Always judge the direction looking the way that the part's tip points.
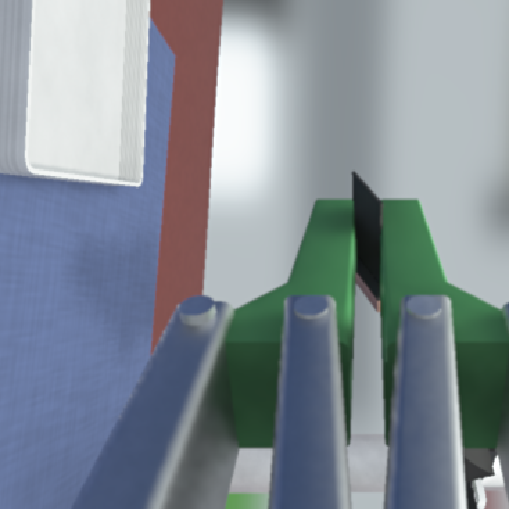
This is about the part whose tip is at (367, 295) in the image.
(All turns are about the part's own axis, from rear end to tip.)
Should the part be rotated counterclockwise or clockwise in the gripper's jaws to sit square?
clockwise
